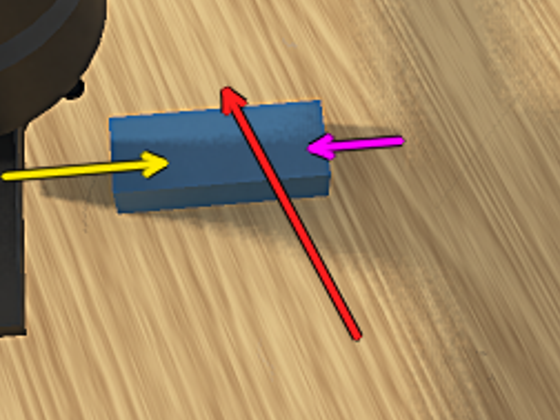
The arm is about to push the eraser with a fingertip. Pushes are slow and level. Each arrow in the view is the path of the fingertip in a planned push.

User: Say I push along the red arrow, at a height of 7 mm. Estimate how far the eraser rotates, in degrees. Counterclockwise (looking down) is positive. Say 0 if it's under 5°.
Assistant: 54

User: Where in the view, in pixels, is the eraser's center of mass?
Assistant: [219, 156]

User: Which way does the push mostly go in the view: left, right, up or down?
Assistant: up

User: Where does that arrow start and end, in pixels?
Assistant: From [357, 336] to [226, 91]
